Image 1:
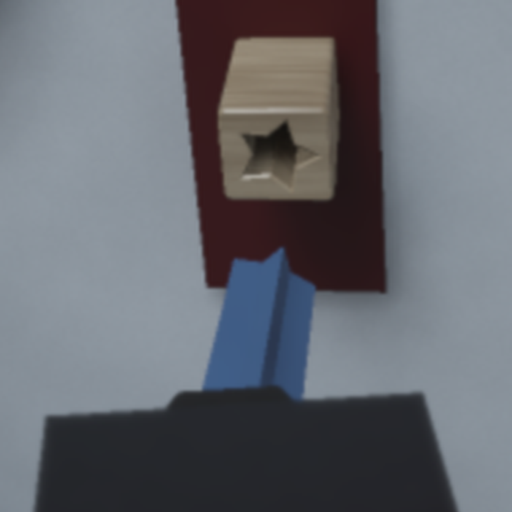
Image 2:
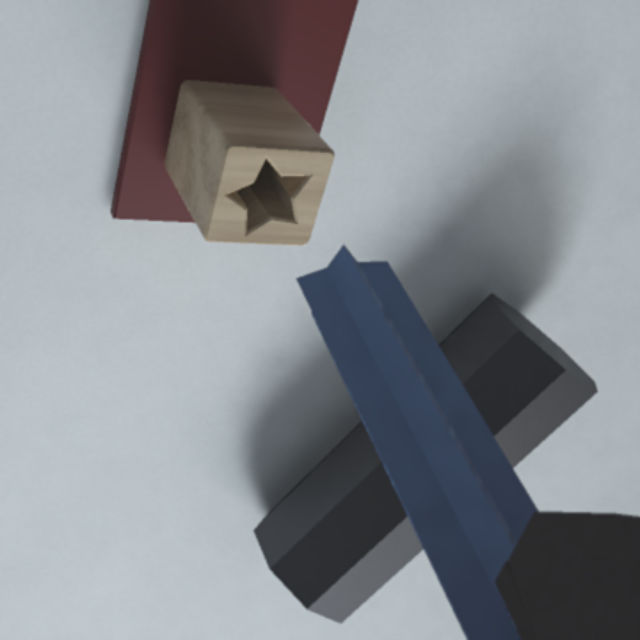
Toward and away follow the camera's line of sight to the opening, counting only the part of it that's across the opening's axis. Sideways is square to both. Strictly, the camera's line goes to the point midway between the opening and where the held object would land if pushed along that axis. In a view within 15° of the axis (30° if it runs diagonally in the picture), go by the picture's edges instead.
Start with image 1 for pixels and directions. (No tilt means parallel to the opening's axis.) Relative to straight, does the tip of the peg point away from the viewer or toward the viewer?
away
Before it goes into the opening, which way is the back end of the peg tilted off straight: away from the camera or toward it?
The back end is tilted 8° toward the camera.
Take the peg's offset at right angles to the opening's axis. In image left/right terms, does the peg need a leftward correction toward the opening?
Yes
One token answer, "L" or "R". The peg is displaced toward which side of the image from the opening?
R
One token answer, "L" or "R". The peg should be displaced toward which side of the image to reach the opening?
L
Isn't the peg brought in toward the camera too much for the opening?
No
